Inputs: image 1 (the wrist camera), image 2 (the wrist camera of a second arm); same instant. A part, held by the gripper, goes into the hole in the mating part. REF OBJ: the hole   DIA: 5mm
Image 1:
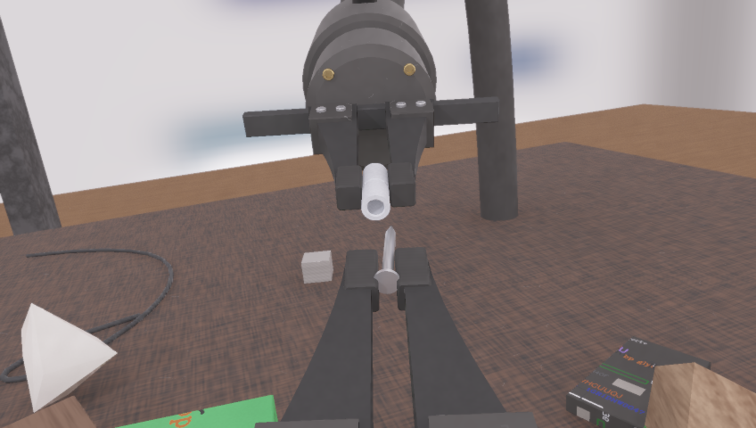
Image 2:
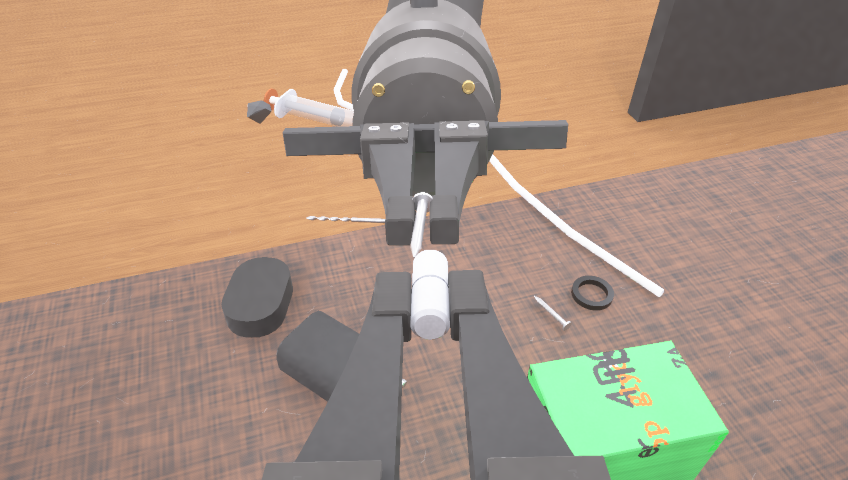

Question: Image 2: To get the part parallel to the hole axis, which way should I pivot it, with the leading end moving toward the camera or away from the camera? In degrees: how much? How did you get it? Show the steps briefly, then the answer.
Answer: Leading end at (414, 257)
20 mm back along its center line: (420, 216)
If it were straight, that would be at (415, 219)
The difference has a component of 3.3 px toward the camera
At about 3.06 px/mm, that's 3.3 / 3.06 = 1.1 mm
Its back end leans asin(1.1 / 20) = 3° that way, so its leading end points away from the camera
Final answer: toward, 3°
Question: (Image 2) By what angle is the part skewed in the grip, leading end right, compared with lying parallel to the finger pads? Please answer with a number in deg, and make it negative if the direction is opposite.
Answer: -4
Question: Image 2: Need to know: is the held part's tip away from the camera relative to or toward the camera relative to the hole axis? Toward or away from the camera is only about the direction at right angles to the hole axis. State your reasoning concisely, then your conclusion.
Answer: Image 2: leading end at (414, 257), hole at (430, 264)
Image 1: leading end at (391, 226), hole at (375, 208)
Let g be the gap along the axis, d the offset away from image 2's camera, and s the offset to the right in image 2
s ≈ -4.1 mm
In image 2 it looks 1.8 mm out along the axis: 0.55 g - 0.83 d - 0.02 s = 1.8
In image 1 it looks 5.3 mm out along the axis: 0.48 g + 0.87 d + 0.08 s = 5.3
Solving: g = 7.0 mm, d = 2.6 mm
Final answer: away
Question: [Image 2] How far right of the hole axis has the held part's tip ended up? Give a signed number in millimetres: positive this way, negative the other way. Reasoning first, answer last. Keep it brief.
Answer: Leading end at (414, 257), hole at (430, 264)
Gap along the axis ≈ 7.0 mm
Pushed straight in, it lands at (413, 272)
Its miss has a component of 16.8 px left
Scale that way ≈ 4.06 px/mm
Offset = 16.8 / 4.06 = 4.1 mm
Final answer: -4.1
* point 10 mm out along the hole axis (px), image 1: (376, 225)
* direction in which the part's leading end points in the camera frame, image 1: [0.06, -0.45, 0.89]
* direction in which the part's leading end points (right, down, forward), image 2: [-0.08, 0.56, -0.83]
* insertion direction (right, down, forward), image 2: [-0.01, 0.51, -0.86]
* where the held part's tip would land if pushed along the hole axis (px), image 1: (390, 214)
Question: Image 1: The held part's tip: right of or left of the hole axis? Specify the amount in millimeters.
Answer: right, 4.3 mm
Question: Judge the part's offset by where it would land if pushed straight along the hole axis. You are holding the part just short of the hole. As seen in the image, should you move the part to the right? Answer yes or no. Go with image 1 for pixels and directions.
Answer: No
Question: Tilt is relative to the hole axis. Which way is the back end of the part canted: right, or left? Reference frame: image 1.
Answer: It's canted left.
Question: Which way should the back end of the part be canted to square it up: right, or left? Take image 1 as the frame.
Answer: It should be canted right.
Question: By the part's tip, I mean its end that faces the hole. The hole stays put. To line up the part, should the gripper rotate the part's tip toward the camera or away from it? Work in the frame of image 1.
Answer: Rotate the tip 3° toward the camera.
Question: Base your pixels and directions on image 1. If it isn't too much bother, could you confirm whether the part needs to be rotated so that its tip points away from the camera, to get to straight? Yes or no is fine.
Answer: No
